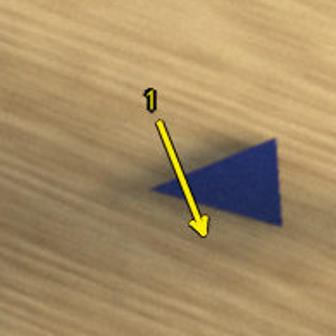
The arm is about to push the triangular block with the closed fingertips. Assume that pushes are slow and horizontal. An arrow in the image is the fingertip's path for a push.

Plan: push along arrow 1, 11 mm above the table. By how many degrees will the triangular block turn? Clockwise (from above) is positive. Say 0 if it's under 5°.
-56

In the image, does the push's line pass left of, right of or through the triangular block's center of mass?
Left of it

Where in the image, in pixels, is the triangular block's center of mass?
[235, 185]

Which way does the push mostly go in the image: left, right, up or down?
down

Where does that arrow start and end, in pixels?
From [159, 122] to [203, 233]
